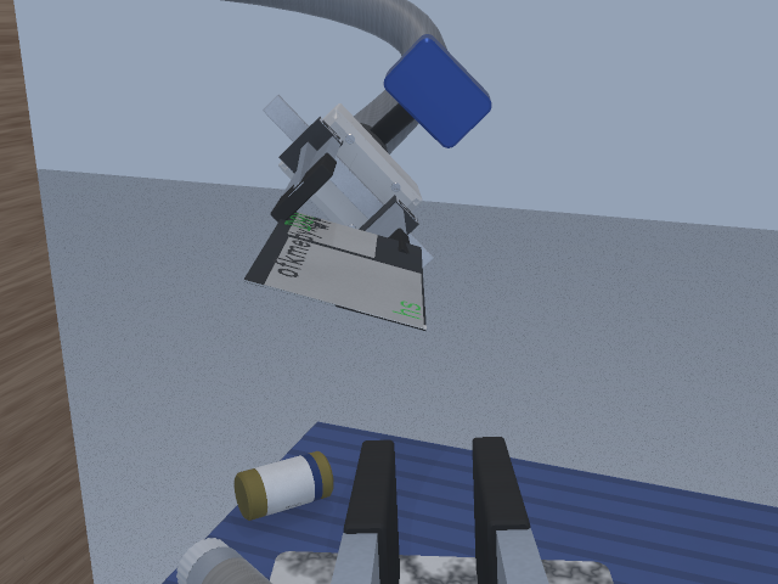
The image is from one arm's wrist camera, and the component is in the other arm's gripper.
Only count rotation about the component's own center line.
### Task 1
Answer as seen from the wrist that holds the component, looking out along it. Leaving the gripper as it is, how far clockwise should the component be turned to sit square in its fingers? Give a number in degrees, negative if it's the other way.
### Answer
-31

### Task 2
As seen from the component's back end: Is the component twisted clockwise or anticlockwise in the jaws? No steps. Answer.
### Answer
Clockwise

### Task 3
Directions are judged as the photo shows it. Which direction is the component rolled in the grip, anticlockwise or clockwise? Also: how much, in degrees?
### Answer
31° anticlockwise
